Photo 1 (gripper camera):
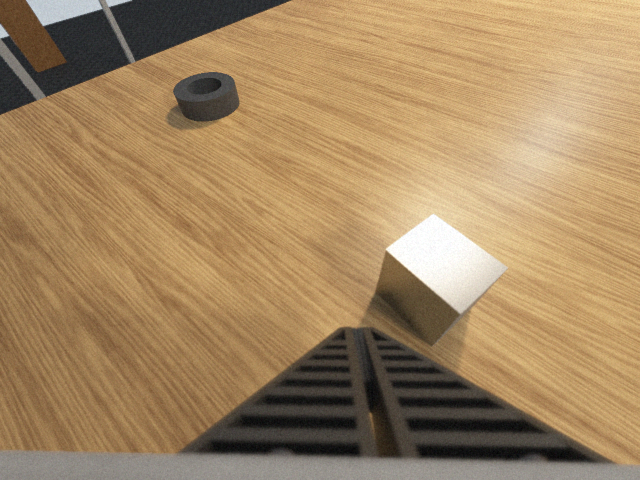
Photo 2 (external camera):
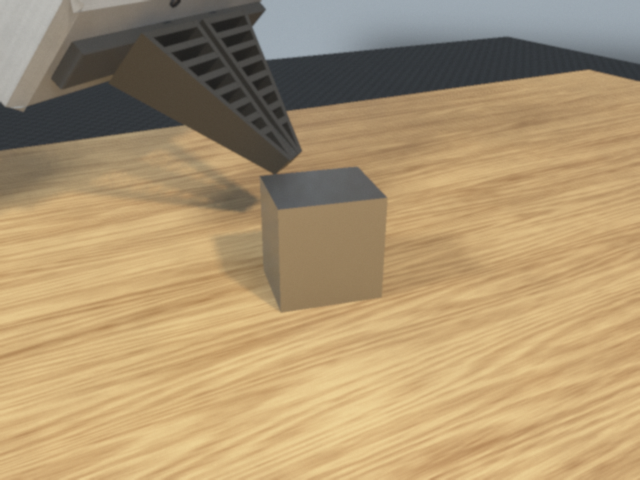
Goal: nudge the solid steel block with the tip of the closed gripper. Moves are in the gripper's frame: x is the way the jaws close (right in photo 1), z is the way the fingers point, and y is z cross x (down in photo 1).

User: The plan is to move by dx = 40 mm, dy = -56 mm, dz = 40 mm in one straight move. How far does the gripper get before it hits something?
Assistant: About 30 mm

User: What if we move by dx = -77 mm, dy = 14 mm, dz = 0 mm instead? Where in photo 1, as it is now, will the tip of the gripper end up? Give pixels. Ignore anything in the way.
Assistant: (167, 369)

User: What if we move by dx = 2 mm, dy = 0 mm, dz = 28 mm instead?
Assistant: (356, 310)

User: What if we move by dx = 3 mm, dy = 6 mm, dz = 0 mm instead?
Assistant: (363, 353)
